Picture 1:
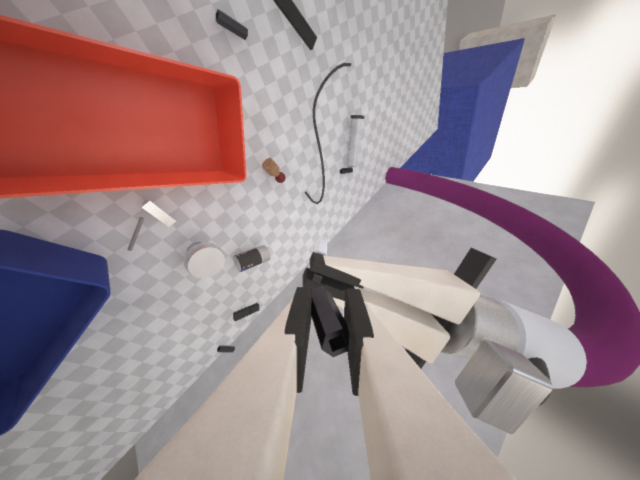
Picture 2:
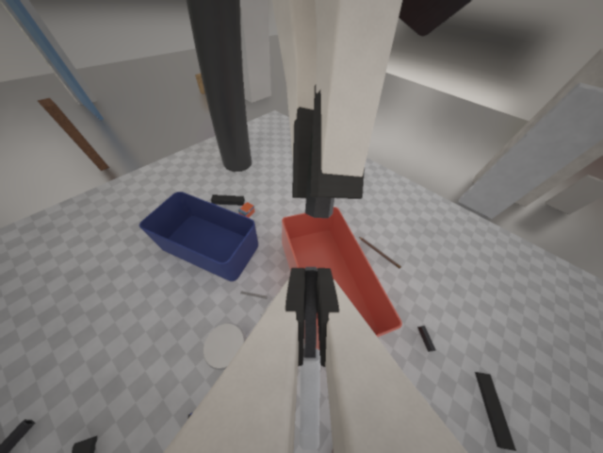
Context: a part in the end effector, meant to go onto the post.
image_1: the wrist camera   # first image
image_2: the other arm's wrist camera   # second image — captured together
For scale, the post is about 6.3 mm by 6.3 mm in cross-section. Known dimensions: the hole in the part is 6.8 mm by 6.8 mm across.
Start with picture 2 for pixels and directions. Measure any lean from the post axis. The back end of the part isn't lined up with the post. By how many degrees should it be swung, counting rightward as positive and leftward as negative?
-5°
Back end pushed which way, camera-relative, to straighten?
Away from the camera.
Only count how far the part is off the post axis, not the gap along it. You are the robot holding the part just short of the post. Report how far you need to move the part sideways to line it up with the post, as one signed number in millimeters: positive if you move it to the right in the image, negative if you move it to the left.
-3.5 mm
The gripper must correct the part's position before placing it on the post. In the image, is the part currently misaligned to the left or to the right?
To the right
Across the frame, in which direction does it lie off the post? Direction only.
right
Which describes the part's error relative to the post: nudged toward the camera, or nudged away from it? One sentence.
It's nudged toward the camera.
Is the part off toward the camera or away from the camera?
toward the camera
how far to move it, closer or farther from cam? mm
farther, 1.3 mm
